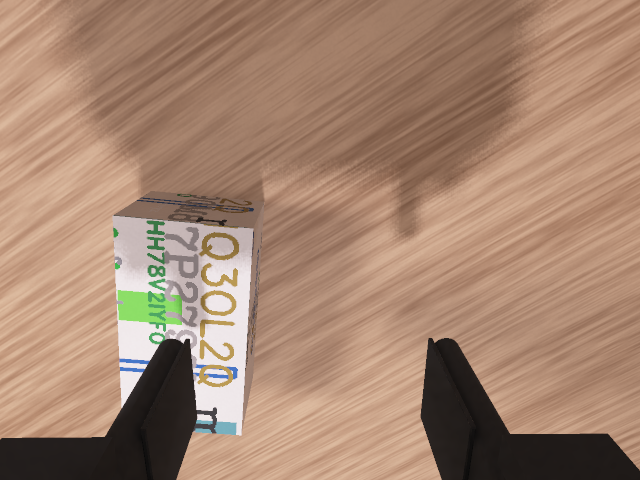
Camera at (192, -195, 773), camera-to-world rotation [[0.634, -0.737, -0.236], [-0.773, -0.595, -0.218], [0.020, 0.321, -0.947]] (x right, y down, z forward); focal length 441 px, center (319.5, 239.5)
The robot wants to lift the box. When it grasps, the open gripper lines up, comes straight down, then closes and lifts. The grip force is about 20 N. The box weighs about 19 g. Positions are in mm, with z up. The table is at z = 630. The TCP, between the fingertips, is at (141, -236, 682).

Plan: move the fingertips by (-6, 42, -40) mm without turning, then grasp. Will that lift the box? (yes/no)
yes
